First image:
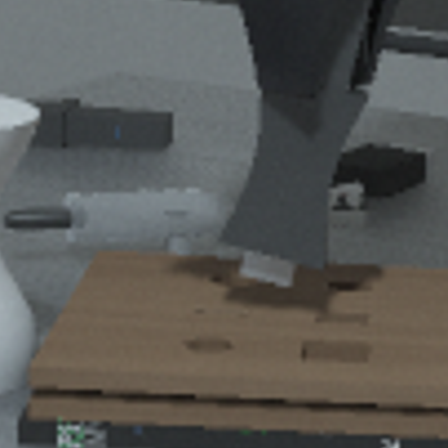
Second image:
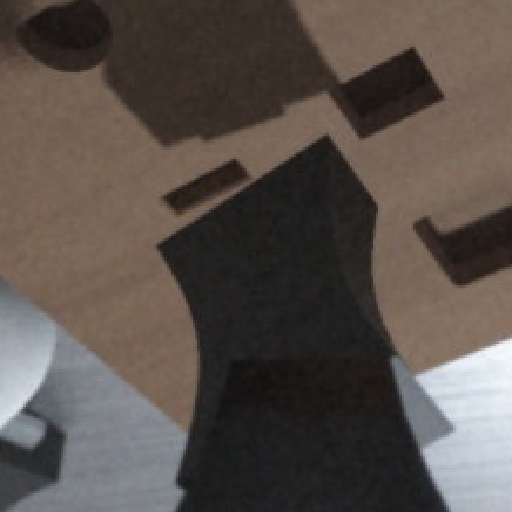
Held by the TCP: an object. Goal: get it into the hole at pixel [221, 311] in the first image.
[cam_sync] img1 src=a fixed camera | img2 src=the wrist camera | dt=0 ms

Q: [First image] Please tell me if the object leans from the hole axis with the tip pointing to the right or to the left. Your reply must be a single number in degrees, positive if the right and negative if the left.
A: -12

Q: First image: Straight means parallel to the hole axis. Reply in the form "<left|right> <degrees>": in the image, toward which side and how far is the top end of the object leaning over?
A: right 12

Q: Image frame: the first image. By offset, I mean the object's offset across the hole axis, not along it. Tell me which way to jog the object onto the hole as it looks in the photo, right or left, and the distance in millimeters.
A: Left, 8 millimeters

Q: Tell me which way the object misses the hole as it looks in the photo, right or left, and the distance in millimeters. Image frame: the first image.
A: Right, 8 millimeters

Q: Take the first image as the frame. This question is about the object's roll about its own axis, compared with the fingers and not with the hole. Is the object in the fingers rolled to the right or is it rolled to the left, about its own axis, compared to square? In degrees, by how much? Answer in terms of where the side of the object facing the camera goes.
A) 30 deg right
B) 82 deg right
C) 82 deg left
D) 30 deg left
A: A

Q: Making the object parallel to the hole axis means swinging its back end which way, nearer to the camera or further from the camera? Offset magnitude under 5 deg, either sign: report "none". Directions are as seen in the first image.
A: none

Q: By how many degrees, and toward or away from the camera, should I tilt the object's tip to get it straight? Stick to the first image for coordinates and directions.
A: 2 degrees, away from the camera.

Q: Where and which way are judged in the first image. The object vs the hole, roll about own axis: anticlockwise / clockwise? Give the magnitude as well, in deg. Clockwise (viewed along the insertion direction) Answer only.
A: 0 deg

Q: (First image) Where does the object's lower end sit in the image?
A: (265, 279)

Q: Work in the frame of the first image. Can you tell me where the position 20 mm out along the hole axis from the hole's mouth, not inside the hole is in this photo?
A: (224, 212)

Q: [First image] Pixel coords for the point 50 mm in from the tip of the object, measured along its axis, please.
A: (328, 34)

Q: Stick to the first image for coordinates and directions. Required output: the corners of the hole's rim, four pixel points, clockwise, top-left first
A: (195, 307), (249, 310), (247, 314), (194, 311)

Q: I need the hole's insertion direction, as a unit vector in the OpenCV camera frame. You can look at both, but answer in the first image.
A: [-0.09, 0.96, 0.27]

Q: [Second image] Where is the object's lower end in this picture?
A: (260, 196)

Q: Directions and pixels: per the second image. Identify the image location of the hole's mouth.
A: (204, 188)

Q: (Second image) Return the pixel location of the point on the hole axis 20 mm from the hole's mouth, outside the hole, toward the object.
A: (193, 315)

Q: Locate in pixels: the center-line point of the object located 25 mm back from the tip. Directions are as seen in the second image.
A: (291, 339)

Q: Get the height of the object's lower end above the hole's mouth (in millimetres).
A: 7 mm

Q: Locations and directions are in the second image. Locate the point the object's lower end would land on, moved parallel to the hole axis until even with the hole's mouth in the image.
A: (262, 155)

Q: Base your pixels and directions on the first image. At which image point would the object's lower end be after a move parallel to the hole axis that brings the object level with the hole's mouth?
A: (264, 313)

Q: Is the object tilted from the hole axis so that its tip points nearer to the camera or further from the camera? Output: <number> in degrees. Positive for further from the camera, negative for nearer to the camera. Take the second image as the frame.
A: 10

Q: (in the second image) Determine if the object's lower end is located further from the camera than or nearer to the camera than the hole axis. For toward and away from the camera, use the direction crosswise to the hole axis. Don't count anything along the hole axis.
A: nearer

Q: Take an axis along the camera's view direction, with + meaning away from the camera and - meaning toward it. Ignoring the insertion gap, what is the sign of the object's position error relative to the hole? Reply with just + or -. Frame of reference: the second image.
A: -
